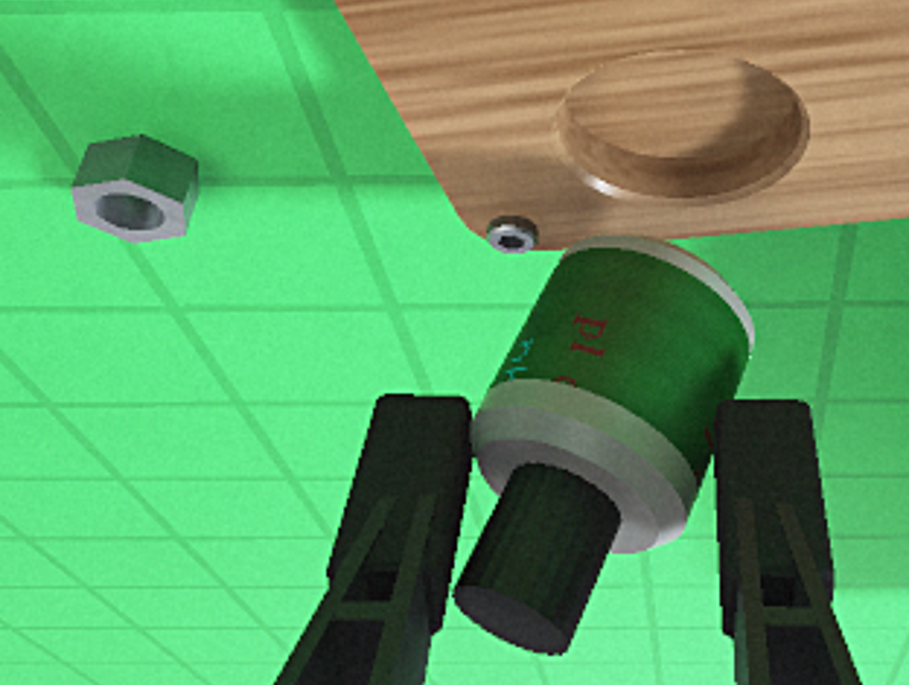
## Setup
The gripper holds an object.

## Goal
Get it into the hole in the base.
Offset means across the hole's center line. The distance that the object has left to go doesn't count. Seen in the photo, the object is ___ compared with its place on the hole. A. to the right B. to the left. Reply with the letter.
B

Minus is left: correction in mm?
2 mm

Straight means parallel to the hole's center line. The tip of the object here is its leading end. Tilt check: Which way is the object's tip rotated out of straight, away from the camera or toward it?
The tip is rotated 6° away from the camera.

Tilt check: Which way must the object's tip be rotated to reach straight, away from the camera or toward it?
The tip must be rotated 6° toward the camera.

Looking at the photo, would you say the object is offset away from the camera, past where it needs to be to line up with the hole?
Yes

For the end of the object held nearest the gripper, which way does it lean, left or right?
left
